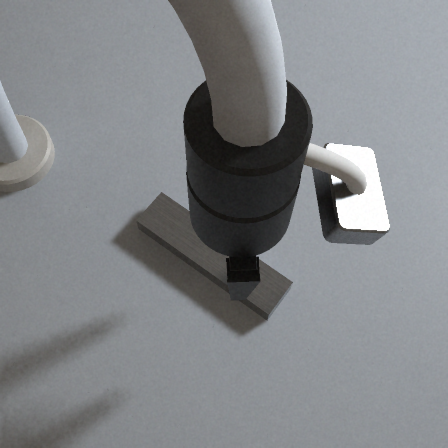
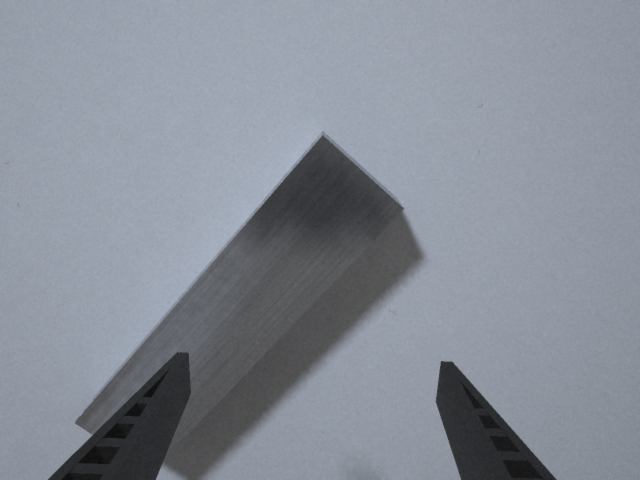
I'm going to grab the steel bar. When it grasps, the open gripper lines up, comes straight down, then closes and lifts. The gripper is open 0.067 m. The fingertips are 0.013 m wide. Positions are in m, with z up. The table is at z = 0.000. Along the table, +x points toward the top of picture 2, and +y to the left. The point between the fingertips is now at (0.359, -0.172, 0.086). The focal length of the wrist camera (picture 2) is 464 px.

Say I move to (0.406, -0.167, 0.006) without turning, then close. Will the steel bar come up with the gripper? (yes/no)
no
